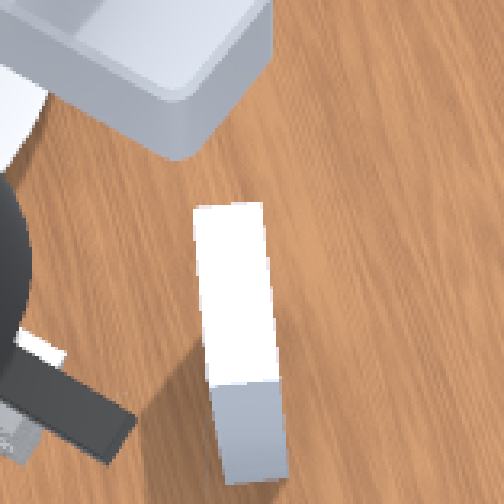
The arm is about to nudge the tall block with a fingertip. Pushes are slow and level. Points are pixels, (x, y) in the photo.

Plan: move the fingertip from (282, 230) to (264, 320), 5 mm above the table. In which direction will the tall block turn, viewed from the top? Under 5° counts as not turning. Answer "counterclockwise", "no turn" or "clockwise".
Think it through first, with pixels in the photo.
In the photo, it goes mostly down.
The center of mass is at (242, 349). Projected to the push's height, it's at (248, 394).
The push's line passes through the center of mass.
Pushing down, through the center of mass, slides it with almost no turn.
Answer: no turn
